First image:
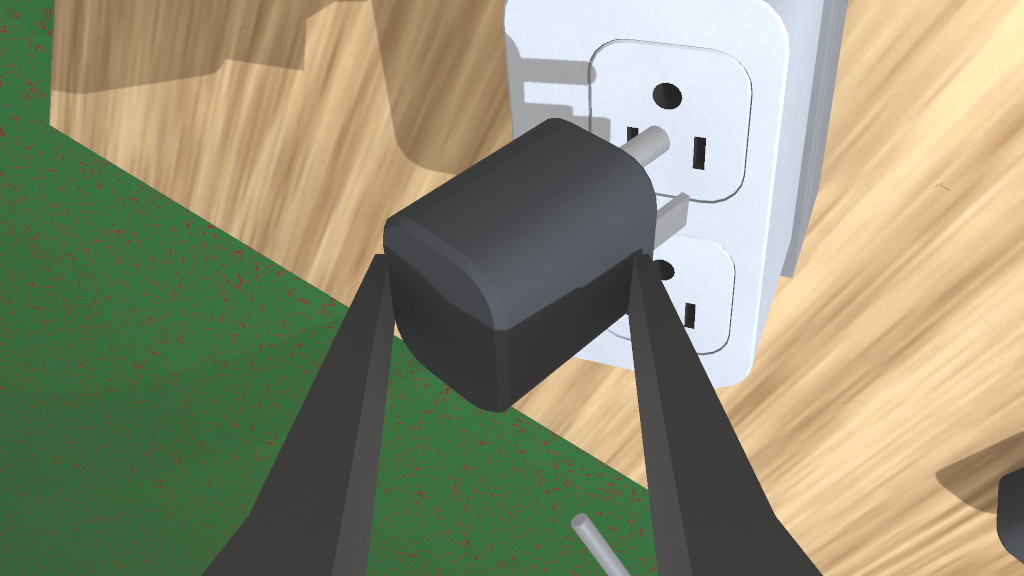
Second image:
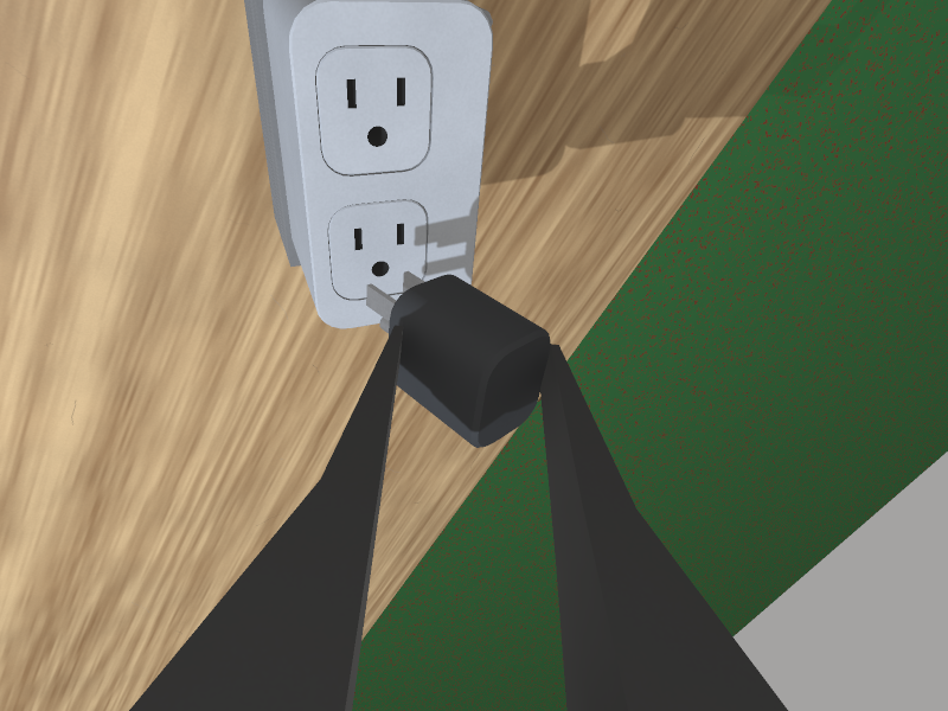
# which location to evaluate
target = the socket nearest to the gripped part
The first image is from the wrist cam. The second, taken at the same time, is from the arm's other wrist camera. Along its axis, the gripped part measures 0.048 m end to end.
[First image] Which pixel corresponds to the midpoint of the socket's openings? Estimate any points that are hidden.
(666, 124)

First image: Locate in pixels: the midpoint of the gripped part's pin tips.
(657, 166)

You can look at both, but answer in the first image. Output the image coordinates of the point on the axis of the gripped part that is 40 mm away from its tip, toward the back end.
(483, 291)

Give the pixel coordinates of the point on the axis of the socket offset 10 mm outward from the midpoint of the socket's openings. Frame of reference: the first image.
(651, 153)

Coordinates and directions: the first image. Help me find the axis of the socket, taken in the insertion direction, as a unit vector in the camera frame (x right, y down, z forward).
[0.37, -0.63, 0.68]

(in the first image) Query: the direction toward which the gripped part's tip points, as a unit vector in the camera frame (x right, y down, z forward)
[0.70, -0.51, 0.49]

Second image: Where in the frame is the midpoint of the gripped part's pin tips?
(385, 303)

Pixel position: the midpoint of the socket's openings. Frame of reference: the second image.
(380, 252)

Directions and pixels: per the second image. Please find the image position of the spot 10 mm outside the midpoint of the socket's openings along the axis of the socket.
(389, 269)

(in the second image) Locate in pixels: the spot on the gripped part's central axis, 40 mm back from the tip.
(489, 374)

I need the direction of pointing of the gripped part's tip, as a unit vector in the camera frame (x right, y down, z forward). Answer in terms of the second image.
[-0.71, -0.48, 0.52]

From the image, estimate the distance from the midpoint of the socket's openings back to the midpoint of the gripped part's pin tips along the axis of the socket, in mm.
20.0 mm

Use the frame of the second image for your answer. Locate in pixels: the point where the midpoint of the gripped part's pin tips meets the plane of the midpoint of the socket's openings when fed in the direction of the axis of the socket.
(367, 266)

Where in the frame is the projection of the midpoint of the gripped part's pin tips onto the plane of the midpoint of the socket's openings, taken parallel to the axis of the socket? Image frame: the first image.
(688, 106)

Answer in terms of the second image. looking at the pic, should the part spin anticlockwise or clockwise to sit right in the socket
anticlockwise

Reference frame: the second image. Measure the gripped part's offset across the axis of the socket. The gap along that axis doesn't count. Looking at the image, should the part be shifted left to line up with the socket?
No

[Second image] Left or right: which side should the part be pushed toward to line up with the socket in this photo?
right

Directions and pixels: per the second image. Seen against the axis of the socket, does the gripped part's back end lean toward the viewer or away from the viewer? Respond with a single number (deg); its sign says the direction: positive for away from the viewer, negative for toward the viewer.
8

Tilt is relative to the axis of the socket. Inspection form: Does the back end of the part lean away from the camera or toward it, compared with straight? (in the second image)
The back end leans 8° away from the camera.

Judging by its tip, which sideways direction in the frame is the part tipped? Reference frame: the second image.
Left

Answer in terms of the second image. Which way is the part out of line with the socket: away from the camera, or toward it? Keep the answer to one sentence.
It is out of line away from the camera.

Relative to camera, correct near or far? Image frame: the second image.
Near
